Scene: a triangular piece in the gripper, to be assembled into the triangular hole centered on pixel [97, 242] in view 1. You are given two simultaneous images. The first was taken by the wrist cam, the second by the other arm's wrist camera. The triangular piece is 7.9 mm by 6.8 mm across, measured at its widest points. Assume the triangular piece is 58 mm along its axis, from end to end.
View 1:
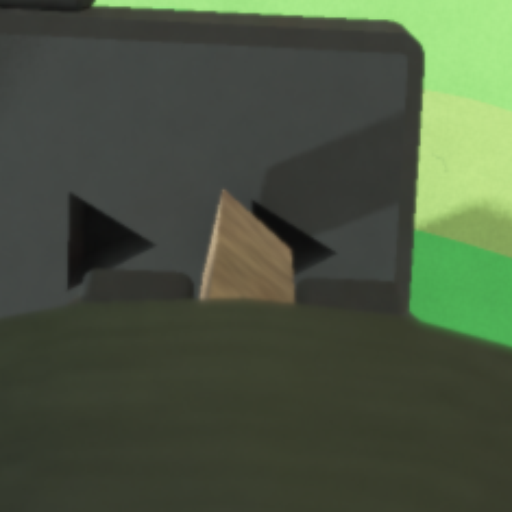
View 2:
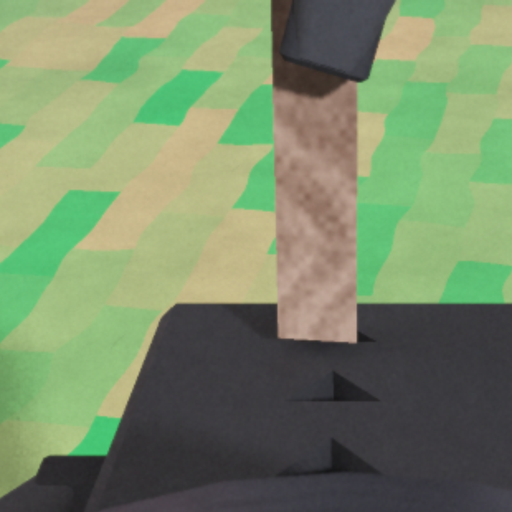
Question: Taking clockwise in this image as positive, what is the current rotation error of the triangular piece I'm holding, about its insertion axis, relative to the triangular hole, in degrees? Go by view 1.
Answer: +10°
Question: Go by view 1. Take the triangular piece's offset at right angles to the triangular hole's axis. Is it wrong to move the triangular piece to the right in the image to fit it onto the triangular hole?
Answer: Yes
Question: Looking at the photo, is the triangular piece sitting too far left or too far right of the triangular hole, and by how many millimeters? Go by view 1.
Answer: Too far right, 12 mm
